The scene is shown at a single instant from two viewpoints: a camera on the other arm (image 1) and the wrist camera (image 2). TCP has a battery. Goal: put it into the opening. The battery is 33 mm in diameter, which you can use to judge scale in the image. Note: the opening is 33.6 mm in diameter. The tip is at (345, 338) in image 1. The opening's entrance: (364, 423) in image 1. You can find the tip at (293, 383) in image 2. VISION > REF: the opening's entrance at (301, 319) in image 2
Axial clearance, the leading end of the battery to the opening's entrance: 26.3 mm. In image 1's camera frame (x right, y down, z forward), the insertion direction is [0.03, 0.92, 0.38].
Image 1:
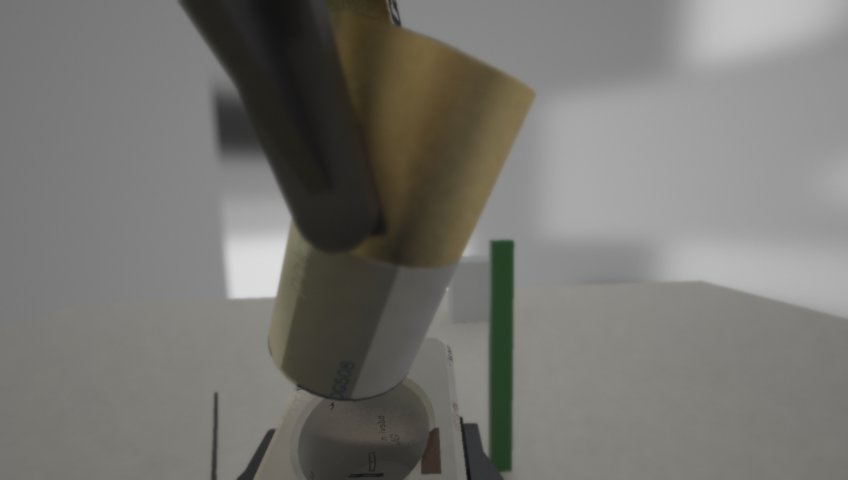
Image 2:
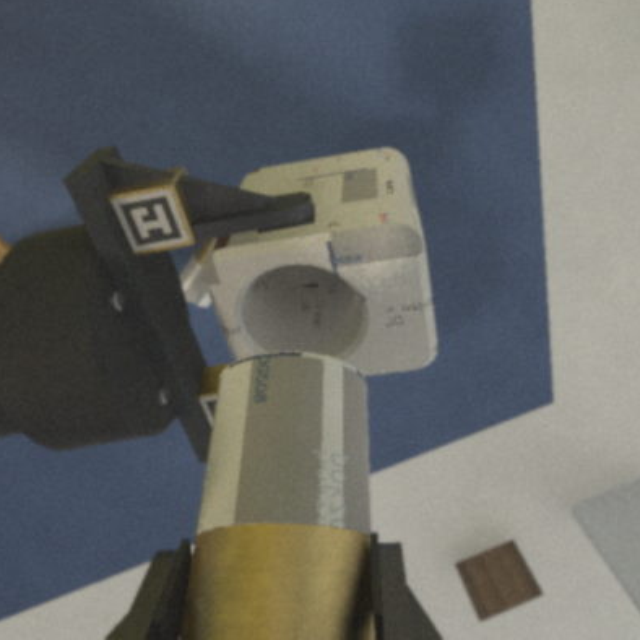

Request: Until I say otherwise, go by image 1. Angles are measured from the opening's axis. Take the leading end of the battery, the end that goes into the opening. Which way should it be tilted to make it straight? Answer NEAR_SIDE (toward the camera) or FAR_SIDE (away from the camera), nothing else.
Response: NEAR_SIDE

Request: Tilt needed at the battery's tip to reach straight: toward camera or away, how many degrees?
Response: Toward, 9°

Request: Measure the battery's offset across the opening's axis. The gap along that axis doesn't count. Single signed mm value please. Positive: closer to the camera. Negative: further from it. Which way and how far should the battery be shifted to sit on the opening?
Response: 1.8

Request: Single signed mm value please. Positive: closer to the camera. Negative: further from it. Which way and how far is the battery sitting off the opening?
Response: -1.8

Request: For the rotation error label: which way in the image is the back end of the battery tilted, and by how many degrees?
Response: Right, 20°

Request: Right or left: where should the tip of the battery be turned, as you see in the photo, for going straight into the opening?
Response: right
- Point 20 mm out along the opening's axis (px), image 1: (355, 363)
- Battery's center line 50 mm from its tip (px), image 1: (415, 125)
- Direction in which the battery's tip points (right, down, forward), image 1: [-0.34, 0.85, 0.40]
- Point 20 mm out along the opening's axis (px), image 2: (293, 371)
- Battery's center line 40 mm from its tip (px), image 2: (281, 594)
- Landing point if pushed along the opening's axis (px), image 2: (304, 313)
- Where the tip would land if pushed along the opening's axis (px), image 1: (358, 419)

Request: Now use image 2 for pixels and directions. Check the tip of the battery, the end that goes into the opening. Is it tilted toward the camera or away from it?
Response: Toward the camera

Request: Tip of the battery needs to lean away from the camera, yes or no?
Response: Yes

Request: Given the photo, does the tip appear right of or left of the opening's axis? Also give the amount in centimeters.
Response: Right, 0.05 cm
